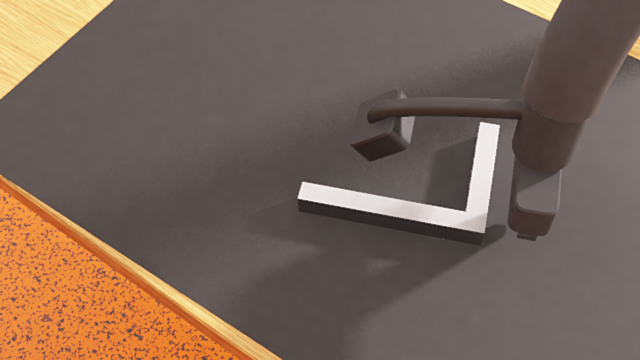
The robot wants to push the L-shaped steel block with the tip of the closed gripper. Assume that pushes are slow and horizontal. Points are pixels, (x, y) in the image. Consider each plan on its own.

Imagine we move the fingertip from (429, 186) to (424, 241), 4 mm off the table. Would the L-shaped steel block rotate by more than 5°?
No.

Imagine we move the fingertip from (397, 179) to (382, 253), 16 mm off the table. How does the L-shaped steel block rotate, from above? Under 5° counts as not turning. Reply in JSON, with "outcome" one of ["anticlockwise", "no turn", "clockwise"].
{"outcome": "anticlockwise"}

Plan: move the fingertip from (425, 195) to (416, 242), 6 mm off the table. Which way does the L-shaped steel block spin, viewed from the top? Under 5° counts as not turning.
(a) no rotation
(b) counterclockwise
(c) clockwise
a

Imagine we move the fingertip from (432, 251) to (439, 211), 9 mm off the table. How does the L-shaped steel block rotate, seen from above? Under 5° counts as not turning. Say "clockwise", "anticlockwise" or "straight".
anticlockwise

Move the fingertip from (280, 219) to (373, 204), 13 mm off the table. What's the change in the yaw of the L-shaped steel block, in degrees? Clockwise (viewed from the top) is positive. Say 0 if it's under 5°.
11
